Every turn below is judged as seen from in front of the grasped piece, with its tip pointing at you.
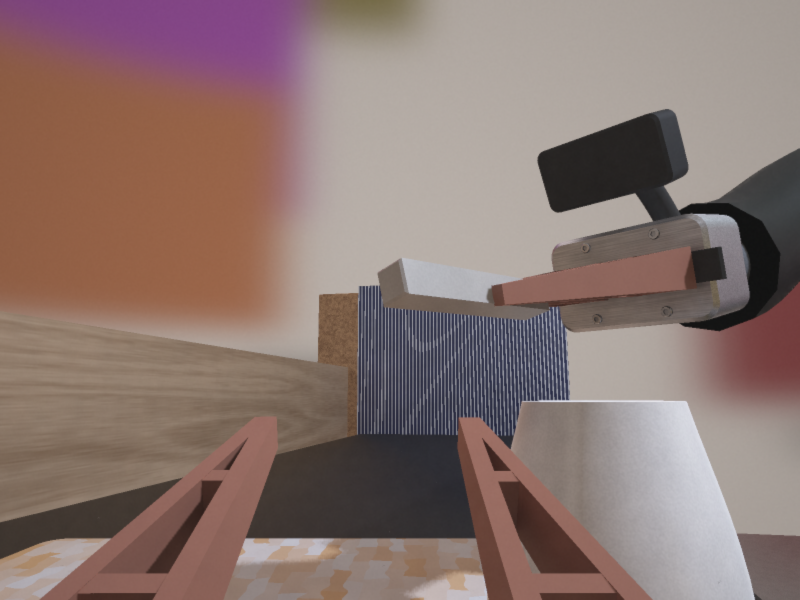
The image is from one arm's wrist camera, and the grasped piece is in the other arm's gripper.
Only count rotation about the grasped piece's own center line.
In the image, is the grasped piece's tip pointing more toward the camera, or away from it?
Toward

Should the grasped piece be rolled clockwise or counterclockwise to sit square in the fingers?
Clockwise
